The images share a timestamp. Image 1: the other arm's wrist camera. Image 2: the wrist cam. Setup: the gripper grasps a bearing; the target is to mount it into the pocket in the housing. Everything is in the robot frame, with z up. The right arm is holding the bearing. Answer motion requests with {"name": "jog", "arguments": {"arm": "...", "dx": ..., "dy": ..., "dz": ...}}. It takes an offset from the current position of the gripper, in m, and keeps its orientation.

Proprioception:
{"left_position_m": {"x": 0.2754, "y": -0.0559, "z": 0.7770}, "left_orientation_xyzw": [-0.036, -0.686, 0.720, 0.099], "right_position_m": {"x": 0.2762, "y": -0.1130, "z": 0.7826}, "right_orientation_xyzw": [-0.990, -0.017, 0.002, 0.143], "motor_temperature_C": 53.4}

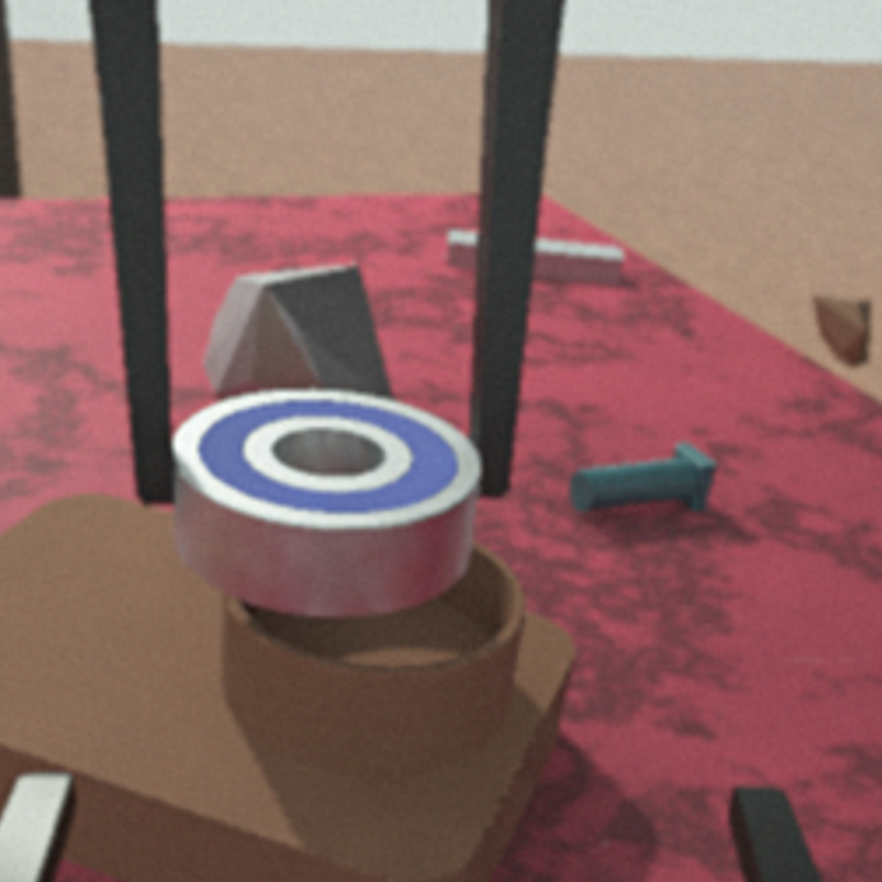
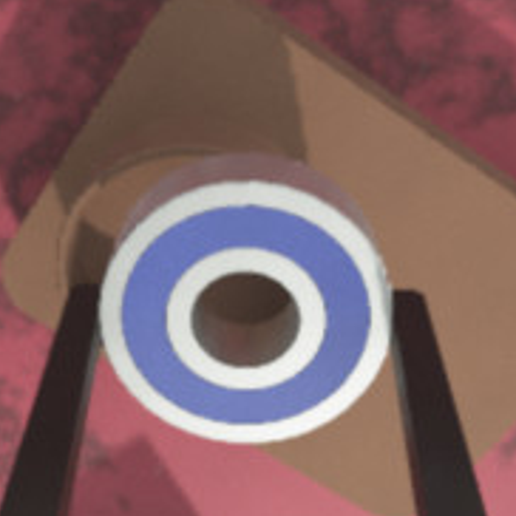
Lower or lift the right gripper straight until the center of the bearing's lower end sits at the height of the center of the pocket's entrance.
{"name": "jog", "arguments": {"arm": "right", "dx": 0.0000, "dy": 0.0000, "dz": -0.0117}}
